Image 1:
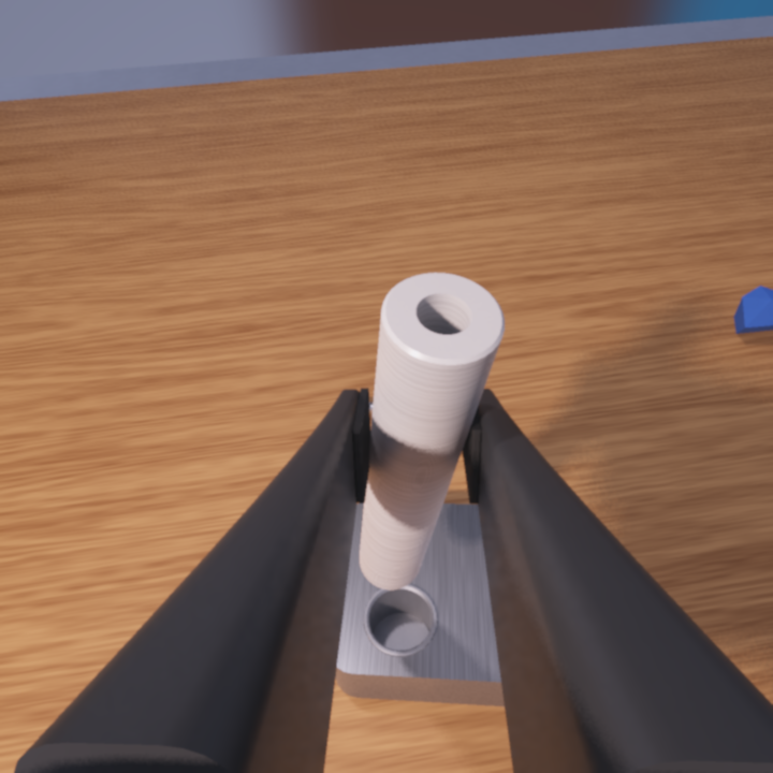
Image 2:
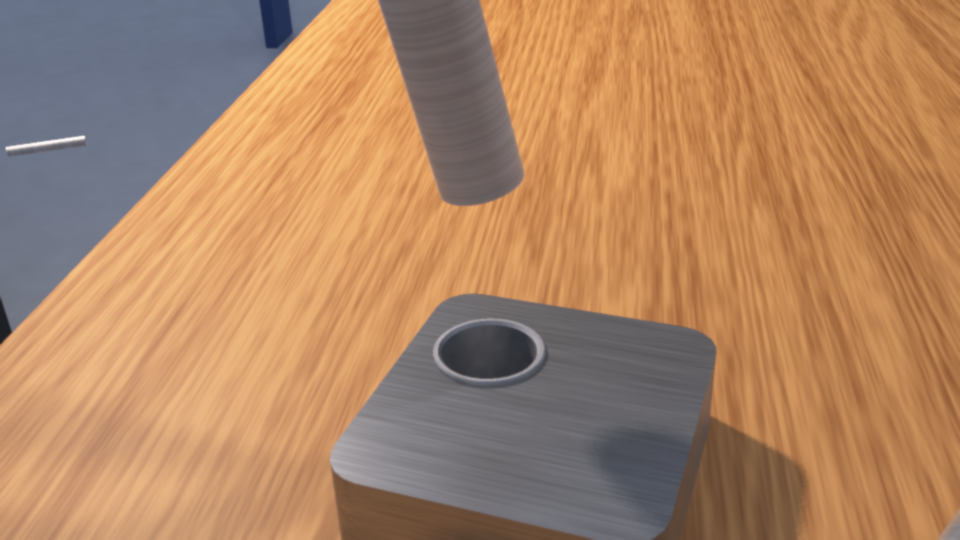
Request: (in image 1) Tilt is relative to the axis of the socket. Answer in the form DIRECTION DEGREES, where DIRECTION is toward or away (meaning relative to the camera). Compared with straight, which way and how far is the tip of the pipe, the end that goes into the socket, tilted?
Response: away 11

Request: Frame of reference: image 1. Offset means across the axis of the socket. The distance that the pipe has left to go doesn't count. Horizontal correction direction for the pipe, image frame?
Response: right

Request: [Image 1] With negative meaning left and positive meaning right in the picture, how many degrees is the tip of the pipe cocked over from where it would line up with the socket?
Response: -6°

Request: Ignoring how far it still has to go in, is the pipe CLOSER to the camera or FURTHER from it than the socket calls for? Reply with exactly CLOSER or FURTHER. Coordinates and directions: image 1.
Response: CLOSER
